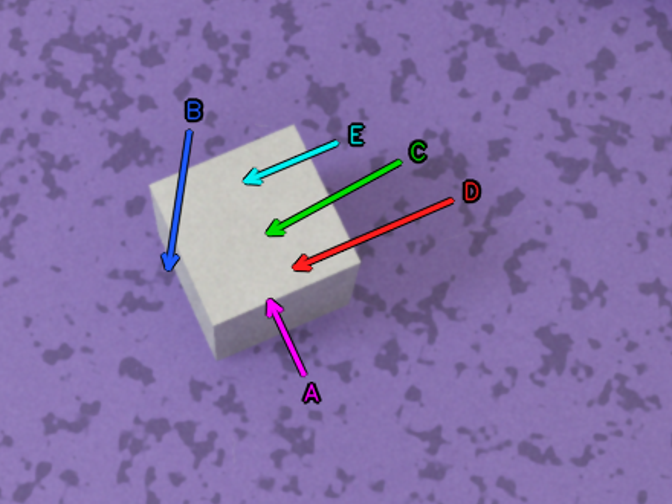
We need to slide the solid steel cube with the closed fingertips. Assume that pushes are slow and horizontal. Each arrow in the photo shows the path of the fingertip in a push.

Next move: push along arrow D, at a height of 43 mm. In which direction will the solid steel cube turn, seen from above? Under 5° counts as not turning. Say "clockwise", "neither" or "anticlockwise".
clockwise
